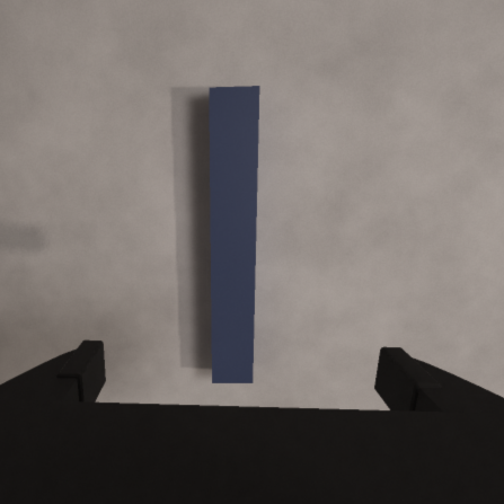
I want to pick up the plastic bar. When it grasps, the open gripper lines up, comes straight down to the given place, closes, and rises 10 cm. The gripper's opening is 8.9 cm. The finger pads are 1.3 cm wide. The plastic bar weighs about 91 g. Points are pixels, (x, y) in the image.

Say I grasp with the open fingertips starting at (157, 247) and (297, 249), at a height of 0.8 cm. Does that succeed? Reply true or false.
true
